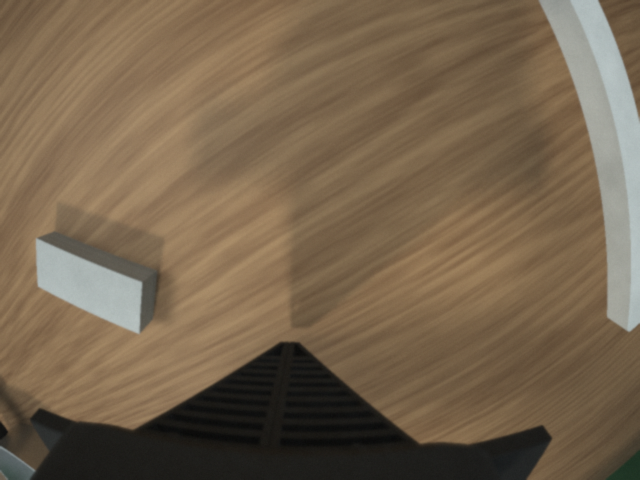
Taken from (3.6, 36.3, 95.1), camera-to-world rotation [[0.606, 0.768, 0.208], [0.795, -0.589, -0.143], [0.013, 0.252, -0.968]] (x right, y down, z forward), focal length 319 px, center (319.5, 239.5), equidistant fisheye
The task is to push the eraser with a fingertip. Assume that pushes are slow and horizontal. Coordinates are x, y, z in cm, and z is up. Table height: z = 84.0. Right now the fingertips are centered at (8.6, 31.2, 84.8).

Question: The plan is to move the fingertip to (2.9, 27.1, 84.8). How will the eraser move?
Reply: It slides along with almost no turn.
